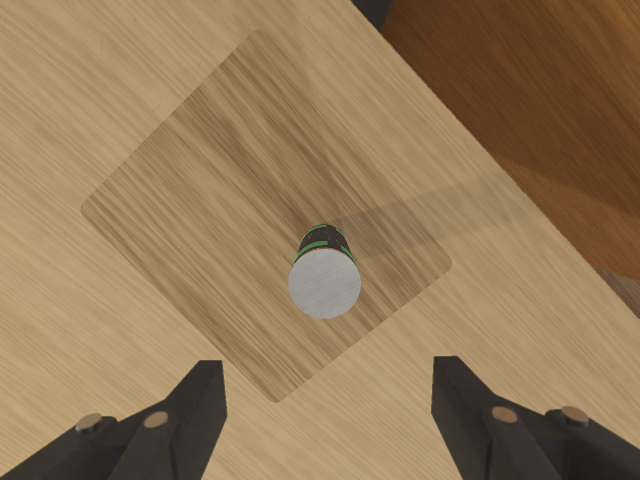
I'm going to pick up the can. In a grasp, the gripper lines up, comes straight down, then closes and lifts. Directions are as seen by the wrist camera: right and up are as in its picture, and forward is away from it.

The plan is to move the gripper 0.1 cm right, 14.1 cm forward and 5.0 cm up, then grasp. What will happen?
It slips out as the fingers close.

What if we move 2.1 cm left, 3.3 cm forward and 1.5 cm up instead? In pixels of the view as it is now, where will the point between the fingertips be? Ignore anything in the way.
[276, 313]

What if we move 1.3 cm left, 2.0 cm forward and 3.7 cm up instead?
[293, 267]

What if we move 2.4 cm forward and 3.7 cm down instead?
[326, 449]

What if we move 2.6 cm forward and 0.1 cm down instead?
[326, 357]

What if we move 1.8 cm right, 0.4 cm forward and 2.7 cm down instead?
[381, 463]

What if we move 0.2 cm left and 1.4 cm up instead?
[322, 342]

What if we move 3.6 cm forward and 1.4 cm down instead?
[325, 378]

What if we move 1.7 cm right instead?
[382, 387]
